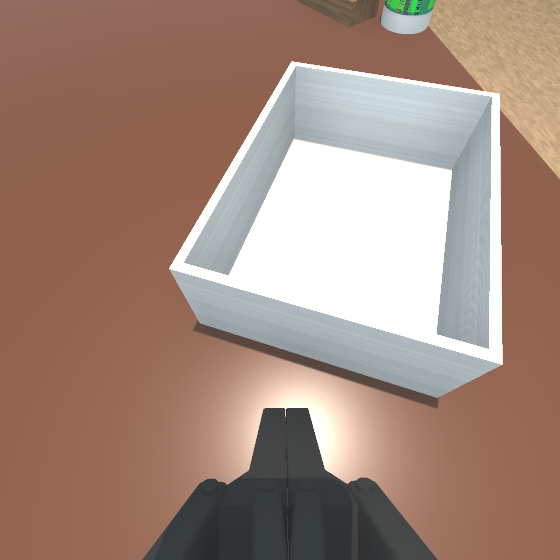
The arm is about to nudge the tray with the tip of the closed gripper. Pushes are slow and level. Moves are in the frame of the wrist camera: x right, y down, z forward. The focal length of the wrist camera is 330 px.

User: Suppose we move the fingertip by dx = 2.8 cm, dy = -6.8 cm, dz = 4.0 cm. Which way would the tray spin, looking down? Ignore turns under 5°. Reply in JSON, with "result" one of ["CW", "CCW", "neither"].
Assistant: {"result": "neither"}

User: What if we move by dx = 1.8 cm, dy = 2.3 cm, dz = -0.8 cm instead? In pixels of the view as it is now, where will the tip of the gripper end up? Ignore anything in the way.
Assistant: [331, 502]

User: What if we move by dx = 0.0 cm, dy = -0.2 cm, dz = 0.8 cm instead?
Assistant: [285, 421]

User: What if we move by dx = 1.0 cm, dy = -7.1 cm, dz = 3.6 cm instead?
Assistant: [304, 265]

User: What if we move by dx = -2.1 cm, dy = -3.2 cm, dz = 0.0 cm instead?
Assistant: [236, 355]

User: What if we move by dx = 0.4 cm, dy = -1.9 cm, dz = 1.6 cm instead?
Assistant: [293, 376]
